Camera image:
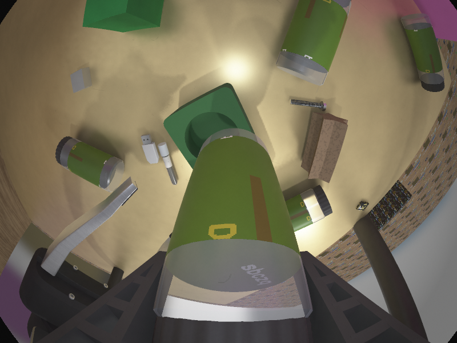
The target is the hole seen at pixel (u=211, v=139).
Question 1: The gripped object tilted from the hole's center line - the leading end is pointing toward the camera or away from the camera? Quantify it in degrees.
0°
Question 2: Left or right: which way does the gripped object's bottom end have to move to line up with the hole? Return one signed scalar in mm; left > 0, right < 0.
19.1
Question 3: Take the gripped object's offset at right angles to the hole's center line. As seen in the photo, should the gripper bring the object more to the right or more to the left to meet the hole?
It should bring it more to the left.
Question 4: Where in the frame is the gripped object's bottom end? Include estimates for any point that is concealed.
(233, 160)
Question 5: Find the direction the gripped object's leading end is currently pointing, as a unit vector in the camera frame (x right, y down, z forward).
[0.01, -0.55, 0.83]
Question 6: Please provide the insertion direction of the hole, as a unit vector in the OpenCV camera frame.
[0.00, -0.55, 0.83]
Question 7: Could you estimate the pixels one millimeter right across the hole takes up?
1.1
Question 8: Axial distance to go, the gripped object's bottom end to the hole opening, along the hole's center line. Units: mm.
35.9 mm
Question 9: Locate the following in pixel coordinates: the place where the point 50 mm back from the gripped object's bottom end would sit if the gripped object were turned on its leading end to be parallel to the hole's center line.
(234, 215)
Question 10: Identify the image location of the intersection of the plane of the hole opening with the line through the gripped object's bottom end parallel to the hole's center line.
(233, 139)
